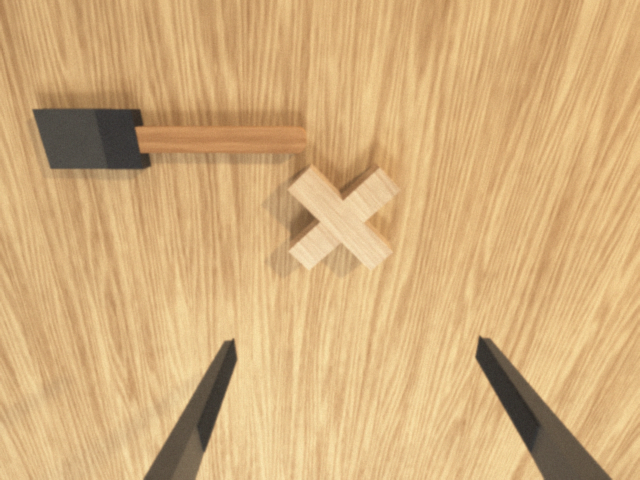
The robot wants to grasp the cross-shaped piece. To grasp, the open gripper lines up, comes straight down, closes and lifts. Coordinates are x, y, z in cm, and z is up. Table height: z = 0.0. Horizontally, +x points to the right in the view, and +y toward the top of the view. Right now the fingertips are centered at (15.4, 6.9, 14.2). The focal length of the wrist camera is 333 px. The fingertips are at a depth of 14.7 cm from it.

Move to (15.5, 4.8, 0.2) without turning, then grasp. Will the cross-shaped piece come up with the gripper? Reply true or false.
false
